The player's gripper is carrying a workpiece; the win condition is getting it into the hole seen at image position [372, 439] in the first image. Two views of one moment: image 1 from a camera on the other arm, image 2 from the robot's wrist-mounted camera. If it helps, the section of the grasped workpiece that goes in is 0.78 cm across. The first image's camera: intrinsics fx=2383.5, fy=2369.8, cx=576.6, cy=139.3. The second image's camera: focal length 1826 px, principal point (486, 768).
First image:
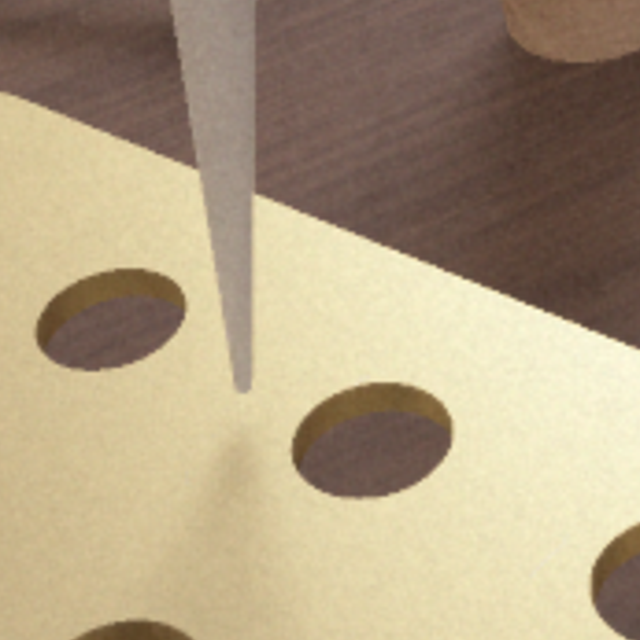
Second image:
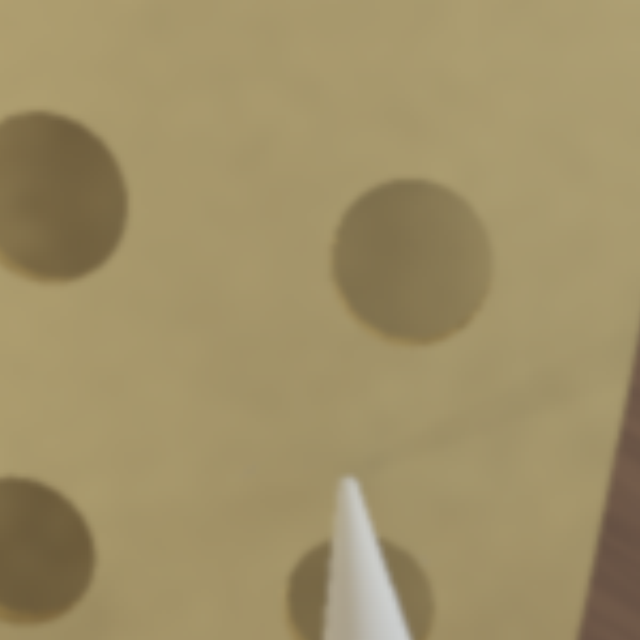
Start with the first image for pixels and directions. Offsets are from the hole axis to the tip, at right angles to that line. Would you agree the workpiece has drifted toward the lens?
No
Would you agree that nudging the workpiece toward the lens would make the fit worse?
No
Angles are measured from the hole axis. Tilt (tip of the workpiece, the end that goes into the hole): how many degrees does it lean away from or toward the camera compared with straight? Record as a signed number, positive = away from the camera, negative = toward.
-2°
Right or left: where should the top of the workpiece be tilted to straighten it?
left
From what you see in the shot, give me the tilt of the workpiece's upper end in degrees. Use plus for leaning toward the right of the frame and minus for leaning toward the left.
7°
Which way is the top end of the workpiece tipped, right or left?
It's tipped right.
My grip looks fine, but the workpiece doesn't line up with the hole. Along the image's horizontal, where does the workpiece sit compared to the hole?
To the left of it.
